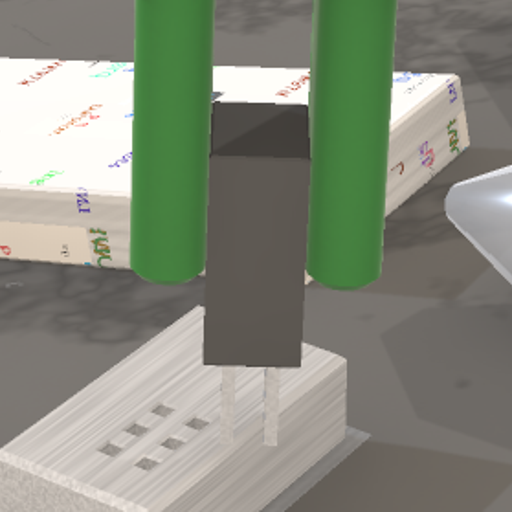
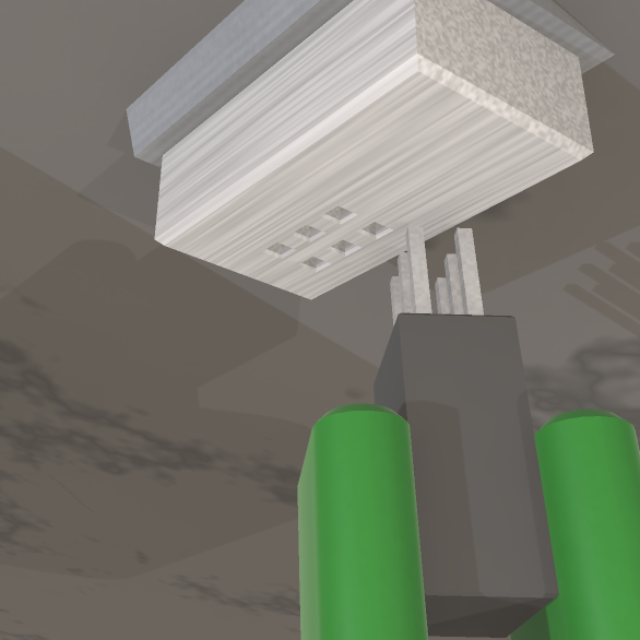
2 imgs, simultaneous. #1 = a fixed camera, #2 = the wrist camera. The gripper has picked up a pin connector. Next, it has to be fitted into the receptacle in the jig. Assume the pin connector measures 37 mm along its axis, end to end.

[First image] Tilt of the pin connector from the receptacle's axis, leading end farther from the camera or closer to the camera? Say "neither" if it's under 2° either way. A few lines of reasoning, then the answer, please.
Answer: If it were straight, the pin connector would be seen about 57° from end-on
It's seen about 61° from end-on
Its rear end leans 61 - 57 = 4° farther from the camera, so its leading end points closer to the camera
So: closer
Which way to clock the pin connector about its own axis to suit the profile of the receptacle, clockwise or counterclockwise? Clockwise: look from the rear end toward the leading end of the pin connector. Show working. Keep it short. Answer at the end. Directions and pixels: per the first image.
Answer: Across its leading end, its midline runs from (220, 418) to (276, 420)
Matched to the receptacle, that would run from (225, 411) to (271, 428)
So it's rolled about 34° counterclockwise
So: clockwise
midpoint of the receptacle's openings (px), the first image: (154, 434)
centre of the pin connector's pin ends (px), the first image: (248, 419)
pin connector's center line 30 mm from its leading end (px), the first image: (257, 186)
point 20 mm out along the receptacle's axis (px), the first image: (153, 286)
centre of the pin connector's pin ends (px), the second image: (429, 256)
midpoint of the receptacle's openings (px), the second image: (326, 241)
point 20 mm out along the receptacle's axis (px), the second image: (326, 416)
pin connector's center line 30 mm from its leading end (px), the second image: (459, 536)
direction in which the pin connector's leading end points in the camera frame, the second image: [0.02, -0.83, 0.55]
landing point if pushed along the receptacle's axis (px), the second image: (428, 243)
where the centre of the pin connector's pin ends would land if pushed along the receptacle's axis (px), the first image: (248, 431)
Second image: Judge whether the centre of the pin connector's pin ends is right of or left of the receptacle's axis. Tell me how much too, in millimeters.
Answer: right, 11.0 mm
